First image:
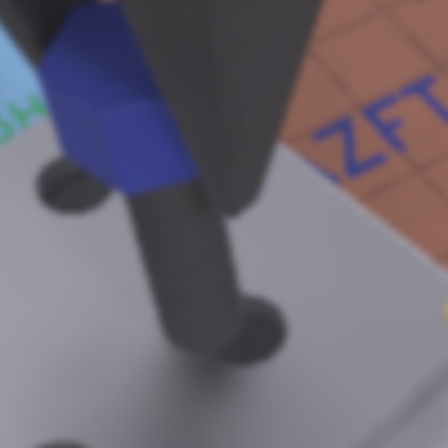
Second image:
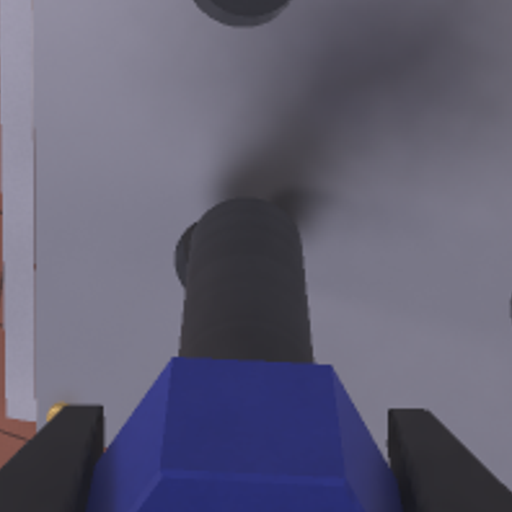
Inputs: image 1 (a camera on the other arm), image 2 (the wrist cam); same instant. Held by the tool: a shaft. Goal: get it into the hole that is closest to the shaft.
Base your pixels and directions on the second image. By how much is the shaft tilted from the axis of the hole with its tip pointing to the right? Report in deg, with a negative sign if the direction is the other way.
-9
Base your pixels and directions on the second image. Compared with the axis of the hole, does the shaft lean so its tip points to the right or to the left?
left
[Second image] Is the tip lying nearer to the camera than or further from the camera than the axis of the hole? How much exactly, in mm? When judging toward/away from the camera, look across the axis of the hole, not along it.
8.4 mm nearer
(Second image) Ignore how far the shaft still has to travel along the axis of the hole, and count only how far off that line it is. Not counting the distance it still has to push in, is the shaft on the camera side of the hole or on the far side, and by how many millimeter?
On the camera side, 8.4 mm.
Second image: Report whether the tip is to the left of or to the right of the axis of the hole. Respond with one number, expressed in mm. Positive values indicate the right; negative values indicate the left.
+1.6
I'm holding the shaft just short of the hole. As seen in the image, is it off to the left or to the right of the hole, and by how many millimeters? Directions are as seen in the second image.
To the right, 1.6 mm
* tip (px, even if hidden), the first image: (204, 325)
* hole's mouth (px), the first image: (245, 329)
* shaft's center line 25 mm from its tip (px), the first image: (183, 240)
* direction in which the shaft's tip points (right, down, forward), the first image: [0.12, 0.62, 0.77]
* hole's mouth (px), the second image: (227, 264)
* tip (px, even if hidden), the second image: (245, 242)
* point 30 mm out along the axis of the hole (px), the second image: (187, 370)
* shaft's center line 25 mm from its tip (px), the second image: (245, 331)
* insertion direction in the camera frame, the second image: [0.19, -0.26, 0.95]
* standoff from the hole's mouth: 5.7 mm
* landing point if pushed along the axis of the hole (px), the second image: (251, 225)
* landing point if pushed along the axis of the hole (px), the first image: (205, 340)
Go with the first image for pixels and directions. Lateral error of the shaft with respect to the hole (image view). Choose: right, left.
Left
